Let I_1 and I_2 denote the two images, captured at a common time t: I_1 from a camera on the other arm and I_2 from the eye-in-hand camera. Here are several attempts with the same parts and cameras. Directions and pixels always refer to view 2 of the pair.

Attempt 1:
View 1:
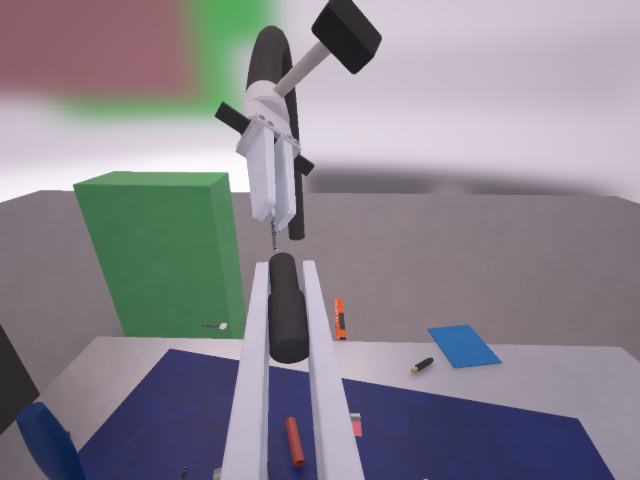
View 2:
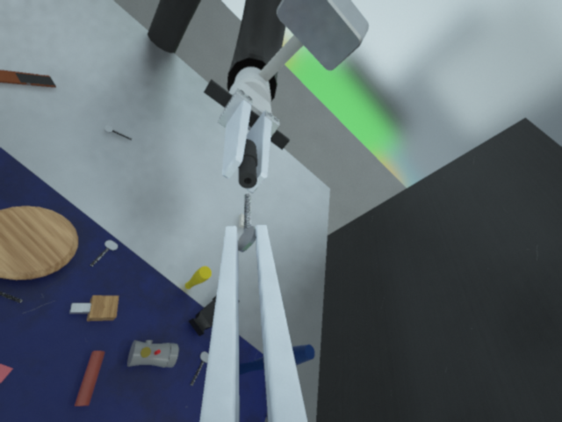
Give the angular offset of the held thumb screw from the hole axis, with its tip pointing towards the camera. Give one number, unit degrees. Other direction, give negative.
+3
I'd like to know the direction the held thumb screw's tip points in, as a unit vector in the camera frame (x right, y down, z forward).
[-0.08, -0.68, 0.73]

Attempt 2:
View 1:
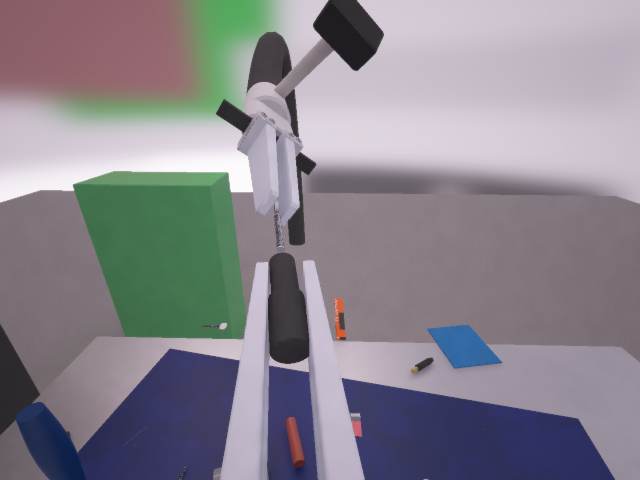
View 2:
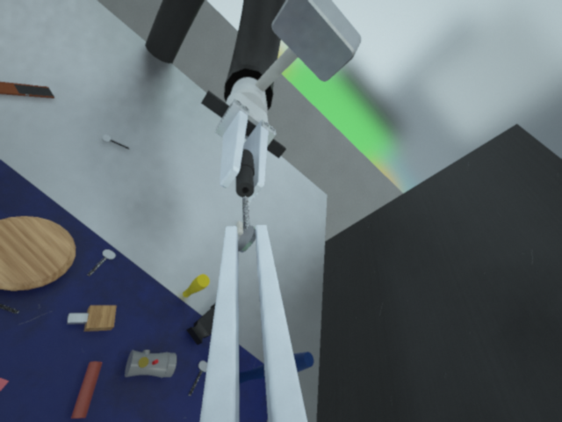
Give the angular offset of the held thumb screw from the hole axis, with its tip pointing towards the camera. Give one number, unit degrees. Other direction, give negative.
0
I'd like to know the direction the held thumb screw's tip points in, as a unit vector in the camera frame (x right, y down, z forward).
[-0.12, -0.62, 0.77]

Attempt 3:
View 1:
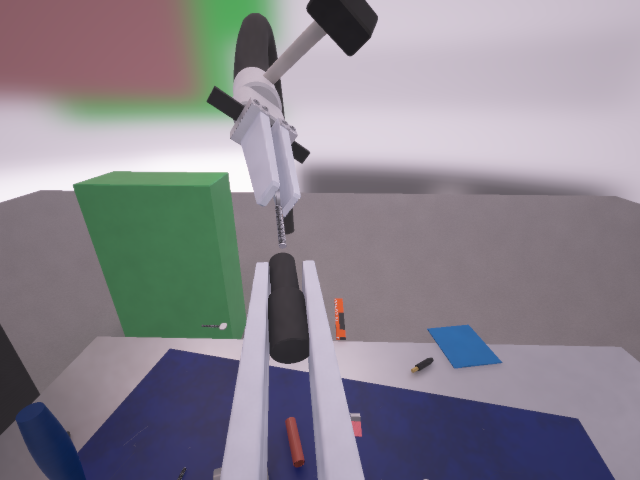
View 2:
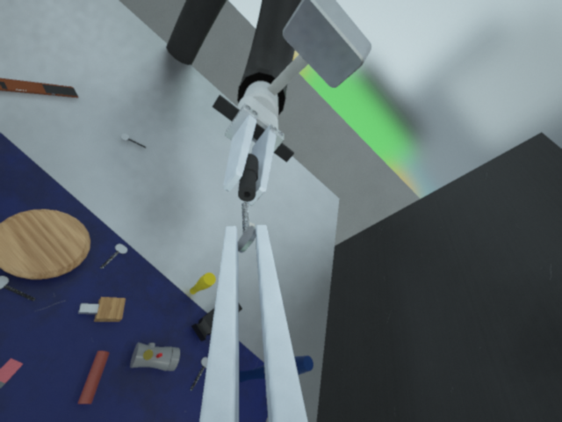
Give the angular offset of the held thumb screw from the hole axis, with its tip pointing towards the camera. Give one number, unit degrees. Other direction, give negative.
-7
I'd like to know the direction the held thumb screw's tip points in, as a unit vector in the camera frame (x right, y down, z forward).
[-0.14, -0.54, 0.83]

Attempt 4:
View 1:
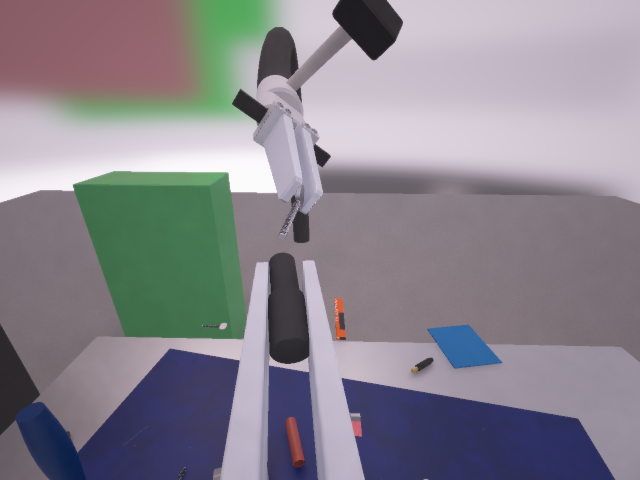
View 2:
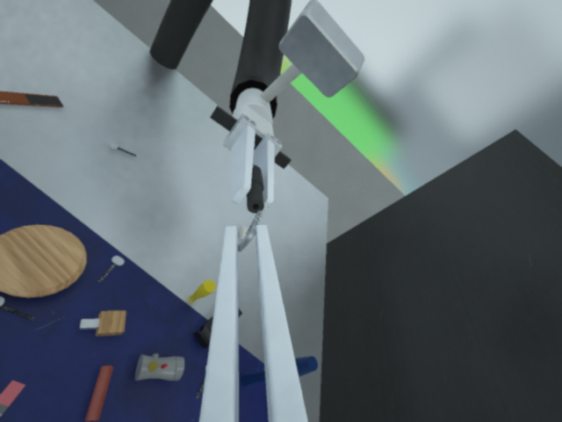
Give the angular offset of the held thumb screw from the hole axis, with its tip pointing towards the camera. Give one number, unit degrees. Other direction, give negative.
-17
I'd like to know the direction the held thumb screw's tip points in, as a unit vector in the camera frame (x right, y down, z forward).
[0.12, -0.39, 0.91]

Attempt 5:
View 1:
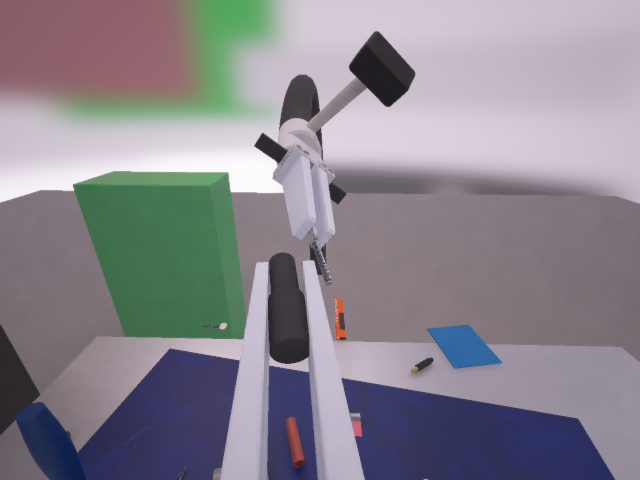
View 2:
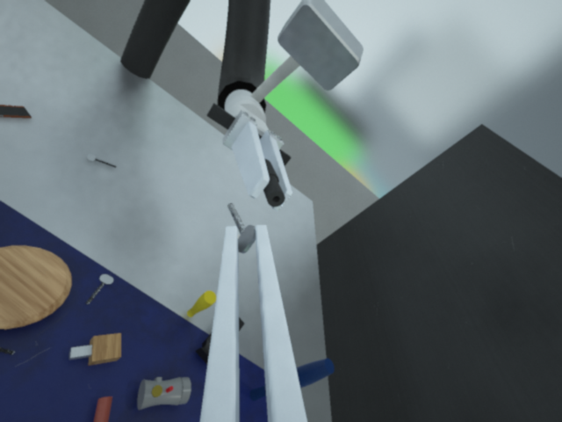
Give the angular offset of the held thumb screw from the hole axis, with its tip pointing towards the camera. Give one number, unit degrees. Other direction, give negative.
-1
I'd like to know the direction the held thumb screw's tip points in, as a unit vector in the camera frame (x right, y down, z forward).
[-0.37, -0.52, 0.77]

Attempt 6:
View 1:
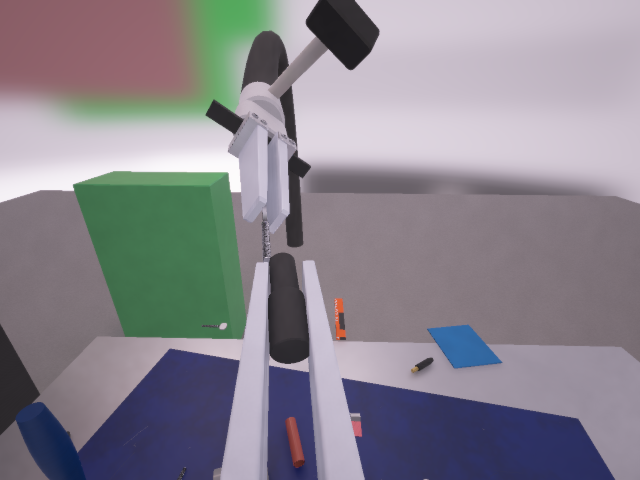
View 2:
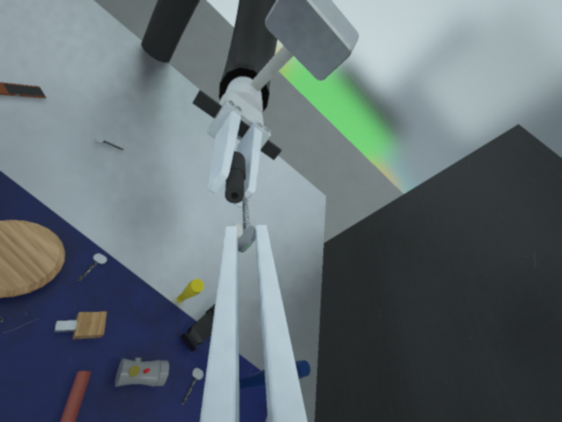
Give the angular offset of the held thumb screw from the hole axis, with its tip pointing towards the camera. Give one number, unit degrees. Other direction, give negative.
0
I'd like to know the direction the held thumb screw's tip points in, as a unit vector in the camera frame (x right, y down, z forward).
[-0.12, -0.62, 0.77]
